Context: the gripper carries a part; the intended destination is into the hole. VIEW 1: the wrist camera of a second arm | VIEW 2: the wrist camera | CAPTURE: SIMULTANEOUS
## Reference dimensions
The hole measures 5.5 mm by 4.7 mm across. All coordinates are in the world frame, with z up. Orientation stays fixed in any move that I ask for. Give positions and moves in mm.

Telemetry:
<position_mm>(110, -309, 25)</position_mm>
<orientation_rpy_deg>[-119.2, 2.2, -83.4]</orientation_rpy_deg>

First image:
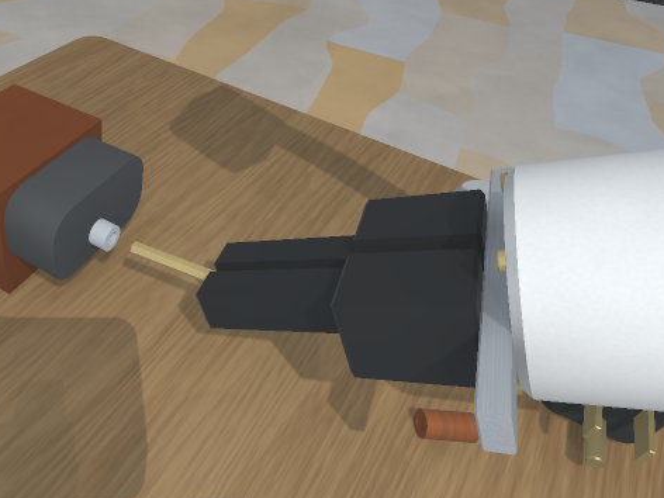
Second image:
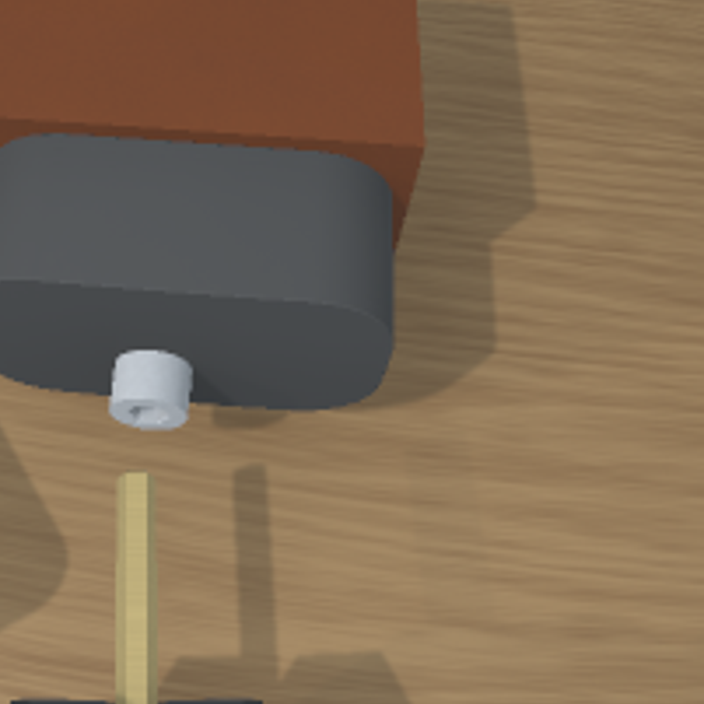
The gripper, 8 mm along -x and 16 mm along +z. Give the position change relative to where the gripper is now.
(-8, 0, 16)
